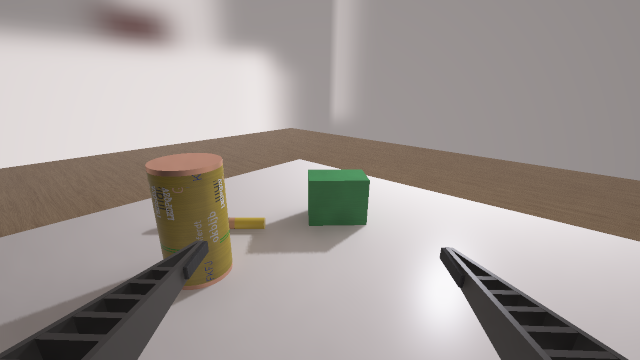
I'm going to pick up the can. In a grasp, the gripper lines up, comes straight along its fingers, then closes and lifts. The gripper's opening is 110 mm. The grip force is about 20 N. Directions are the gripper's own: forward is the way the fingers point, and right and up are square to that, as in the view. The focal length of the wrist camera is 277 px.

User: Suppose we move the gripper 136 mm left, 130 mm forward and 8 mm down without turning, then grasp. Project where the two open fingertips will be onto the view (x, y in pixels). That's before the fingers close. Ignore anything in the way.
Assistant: (121, 173) and (238, 176)

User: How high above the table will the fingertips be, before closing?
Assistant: 111 mm

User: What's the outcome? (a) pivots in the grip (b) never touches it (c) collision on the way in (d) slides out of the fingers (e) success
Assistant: e

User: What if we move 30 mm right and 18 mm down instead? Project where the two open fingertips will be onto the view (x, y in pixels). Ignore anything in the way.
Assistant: (271, 278) and (495, 285)

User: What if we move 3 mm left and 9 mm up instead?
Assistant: (199, 228) and (436, 234)
